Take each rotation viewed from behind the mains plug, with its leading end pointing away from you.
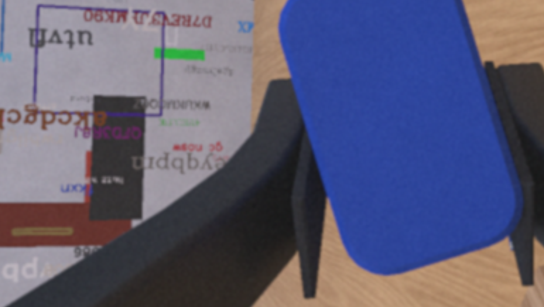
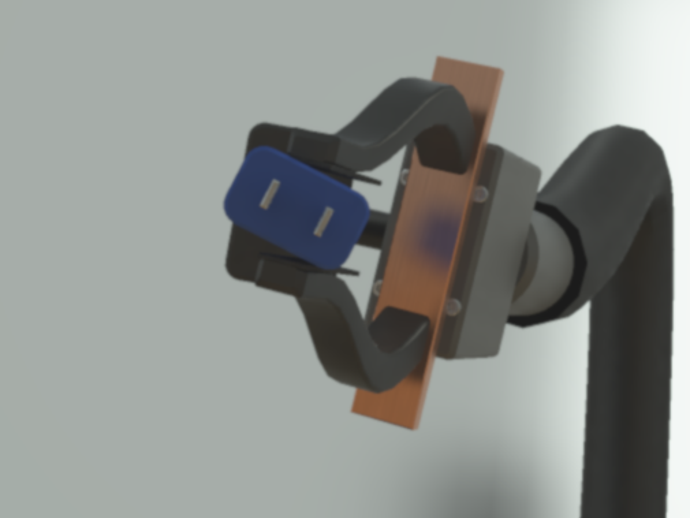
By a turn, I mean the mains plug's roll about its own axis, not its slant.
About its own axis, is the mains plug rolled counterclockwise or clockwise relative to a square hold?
counterclockwise

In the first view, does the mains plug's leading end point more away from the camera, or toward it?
away

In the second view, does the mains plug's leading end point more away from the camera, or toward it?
toward
